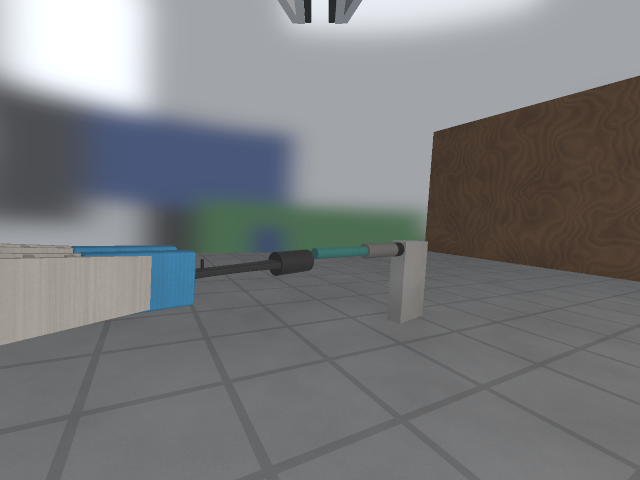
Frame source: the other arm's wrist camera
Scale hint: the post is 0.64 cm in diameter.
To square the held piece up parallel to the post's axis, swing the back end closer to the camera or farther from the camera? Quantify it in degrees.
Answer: 1 deg farther

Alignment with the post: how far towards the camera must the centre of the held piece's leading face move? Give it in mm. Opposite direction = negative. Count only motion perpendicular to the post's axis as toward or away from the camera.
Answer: +1

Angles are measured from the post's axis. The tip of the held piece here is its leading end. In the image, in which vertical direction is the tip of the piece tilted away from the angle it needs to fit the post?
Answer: Up

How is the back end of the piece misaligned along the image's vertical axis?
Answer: Tilted down
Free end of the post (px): (314, 253)
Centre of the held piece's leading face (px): (306, 260)
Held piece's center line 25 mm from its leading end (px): (270, 264)
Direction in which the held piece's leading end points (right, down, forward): [0.70, -0.04, 0.71]
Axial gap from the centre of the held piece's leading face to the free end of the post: 6 mm
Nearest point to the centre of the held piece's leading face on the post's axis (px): (307, 253)
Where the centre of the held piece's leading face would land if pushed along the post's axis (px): (314, 259)
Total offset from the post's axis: 4 mm
